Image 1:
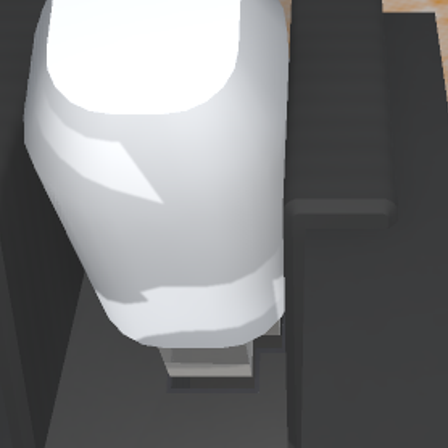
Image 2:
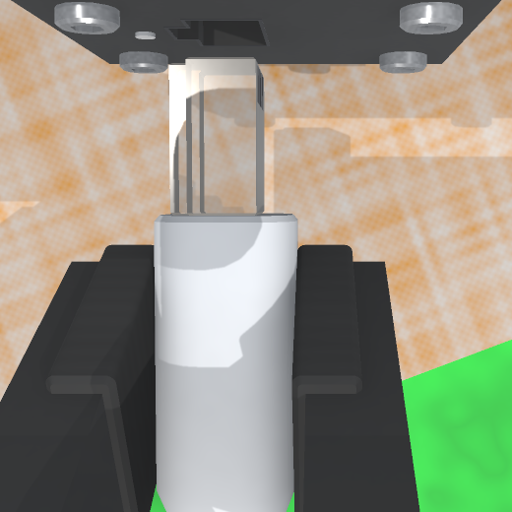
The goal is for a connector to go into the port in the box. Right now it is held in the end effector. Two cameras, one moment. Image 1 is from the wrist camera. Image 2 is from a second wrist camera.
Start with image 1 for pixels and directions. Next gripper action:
It's lined up and straight, so slide it straight in.
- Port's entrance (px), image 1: (216, 316)
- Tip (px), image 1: (214, 306)
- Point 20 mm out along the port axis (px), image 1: (196, 235)
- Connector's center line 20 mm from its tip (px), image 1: (193, 219)
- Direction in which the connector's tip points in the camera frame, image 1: [0.00, 0.53, 0.85]
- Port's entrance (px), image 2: (228, 33)
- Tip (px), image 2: (227, 66)
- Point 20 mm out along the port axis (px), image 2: (229, 230)
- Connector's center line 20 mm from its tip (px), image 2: (228, 263)
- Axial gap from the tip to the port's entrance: 3.4 mm
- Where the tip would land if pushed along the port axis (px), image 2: (227, 33)
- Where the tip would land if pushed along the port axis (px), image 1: (217, 318)
